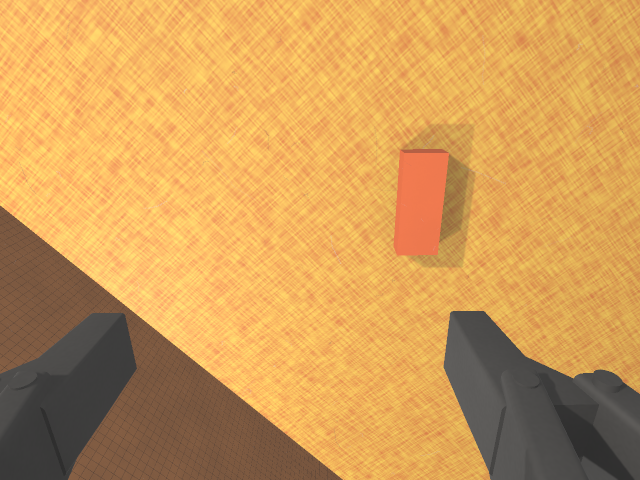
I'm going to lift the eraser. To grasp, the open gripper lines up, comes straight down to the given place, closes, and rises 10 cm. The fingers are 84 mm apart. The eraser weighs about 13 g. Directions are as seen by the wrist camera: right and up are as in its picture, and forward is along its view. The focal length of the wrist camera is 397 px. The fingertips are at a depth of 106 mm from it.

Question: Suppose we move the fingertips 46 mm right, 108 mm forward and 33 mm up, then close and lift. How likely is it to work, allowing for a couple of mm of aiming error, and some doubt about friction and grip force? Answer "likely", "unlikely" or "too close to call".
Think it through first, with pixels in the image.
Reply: Open fingertips: (311, 228) and (467, 227)
Their height above the table: 17 mm
Way in: clear.
Between the pads: nothing. They close 4 mm short of it.
Answer: unlikely

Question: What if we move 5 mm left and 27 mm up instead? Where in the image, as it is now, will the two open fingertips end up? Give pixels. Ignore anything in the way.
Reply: (113, 240) and (428, 238)

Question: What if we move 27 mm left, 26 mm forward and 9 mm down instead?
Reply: (86, 348) and (338, 347)

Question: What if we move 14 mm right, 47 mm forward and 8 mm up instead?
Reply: (226, 290) and (444, 289)

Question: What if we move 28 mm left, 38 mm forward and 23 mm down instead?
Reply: (104, 378) and (336, 377)

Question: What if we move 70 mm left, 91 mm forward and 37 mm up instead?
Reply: (77, 220) and (245, 219)

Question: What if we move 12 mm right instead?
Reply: (175, 342) and (491, 340)

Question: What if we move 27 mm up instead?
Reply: (132, 240) and (447, 238)
